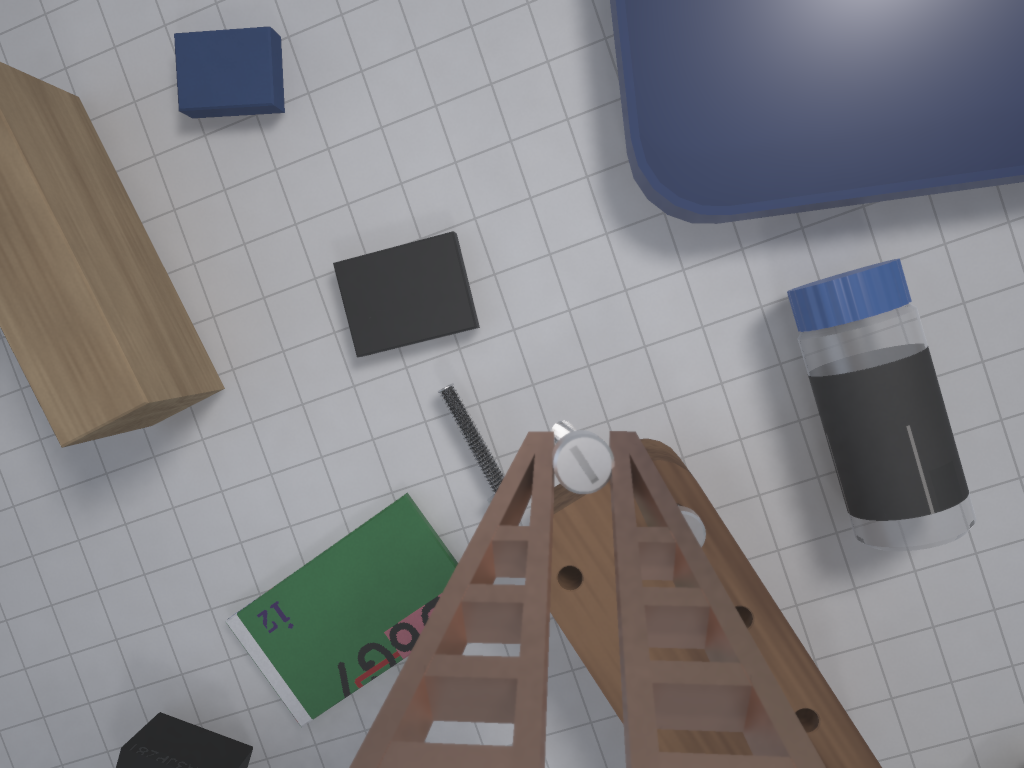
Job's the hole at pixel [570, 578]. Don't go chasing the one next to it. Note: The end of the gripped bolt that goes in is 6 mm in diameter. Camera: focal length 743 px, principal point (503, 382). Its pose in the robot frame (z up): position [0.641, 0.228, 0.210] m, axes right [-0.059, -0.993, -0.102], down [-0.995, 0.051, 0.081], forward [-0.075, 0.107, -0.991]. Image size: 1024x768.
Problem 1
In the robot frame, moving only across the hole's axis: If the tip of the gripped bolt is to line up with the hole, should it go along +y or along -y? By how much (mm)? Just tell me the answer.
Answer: 0.8 mm +y
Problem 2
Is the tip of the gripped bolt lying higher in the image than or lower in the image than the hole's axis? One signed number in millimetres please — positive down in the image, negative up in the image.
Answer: -42.6
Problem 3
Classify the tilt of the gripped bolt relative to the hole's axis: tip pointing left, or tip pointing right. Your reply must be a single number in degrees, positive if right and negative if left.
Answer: -7
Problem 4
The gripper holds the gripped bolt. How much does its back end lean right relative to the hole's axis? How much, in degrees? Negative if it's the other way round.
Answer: 7
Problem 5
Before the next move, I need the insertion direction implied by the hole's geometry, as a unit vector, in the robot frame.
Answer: [0.00, 0.00, -1.00]
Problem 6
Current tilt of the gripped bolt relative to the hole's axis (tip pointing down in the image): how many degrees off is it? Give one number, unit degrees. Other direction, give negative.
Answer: 1
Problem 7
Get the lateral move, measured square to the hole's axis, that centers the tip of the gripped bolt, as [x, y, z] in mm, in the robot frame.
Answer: [-42.6, 0.8, 0.0]
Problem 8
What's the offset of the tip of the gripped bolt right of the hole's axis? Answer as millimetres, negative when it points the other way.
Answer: -1.7
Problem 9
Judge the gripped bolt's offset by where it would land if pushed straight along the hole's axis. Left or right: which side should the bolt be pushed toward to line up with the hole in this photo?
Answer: right
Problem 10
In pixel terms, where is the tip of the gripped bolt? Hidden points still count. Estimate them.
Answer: (563, 432)
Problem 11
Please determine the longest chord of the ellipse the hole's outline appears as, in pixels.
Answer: 25
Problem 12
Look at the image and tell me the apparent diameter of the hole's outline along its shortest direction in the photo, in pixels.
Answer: 24
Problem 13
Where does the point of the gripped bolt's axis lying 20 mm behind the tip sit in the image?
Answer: (571, 445)
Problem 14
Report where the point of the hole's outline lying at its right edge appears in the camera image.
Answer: (582, 579)
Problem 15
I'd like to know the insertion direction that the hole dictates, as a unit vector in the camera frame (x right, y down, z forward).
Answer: [0.10, -0.08, 0.99]
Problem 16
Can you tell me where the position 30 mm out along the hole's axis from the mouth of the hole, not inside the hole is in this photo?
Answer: (568, 622)
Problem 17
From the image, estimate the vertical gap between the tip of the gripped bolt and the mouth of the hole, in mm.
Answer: 17.6
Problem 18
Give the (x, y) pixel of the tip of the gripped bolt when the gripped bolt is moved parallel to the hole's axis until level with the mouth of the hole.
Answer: (564, 422)
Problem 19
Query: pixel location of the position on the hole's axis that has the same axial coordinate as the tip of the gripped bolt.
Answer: (569, 602)
